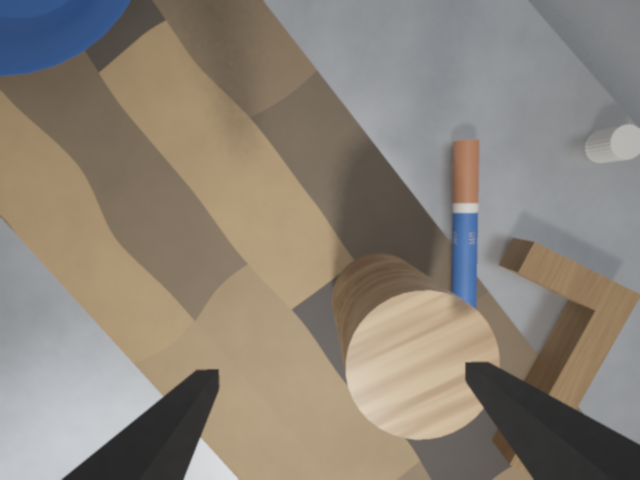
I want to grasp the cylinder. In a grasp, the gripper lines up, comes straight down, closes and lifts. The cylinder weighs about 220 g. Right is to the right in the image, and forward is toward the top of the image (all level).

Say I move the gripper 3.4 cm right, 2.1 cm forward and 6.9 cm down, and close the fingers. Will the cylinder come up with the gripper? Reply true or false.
false

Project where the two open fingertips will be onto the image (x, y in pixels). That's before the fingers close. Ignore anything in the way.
[314, 278] and [480, 274]

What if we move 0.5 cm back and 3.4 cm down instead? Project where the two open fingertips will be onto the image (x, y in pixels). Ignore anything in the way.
[237, 354] and [435, 348]

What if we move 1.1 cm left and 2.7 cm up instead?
[158, 420] and [462, 411]

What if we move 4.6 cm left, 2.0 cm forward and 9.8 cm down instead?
[177, 271] and [325, 267]

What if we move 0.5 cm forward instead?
[218, 363] and [465, 356]
